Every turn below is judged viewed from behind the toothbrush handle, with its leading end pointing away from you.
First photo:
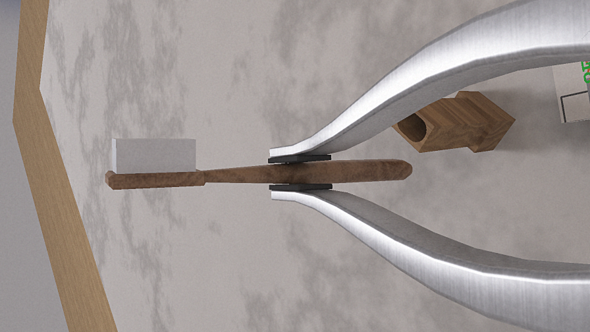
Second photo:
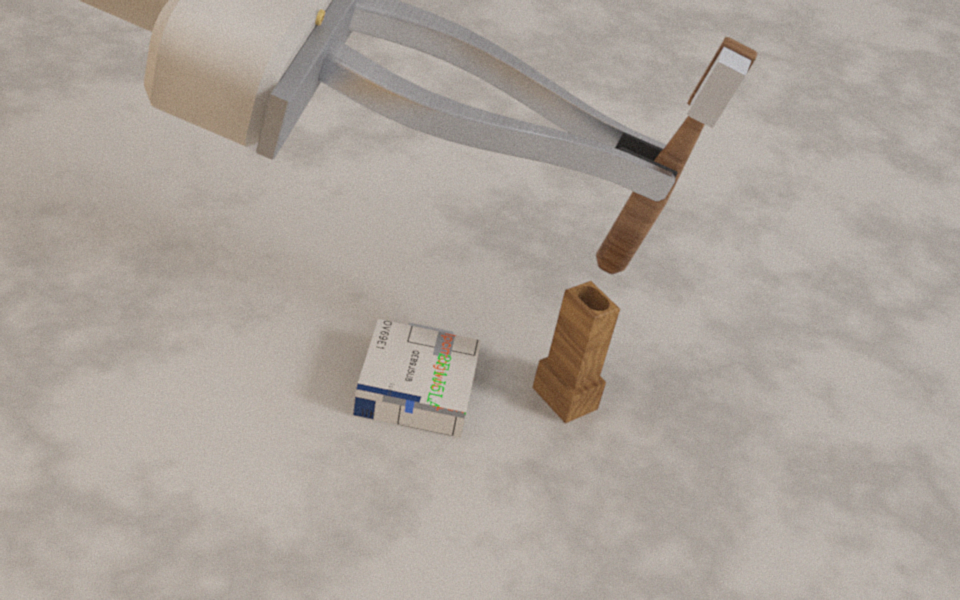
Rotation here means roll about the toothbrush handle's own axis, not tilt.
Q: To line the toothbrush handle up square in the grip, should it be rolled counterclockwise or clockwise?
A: counterclockwise
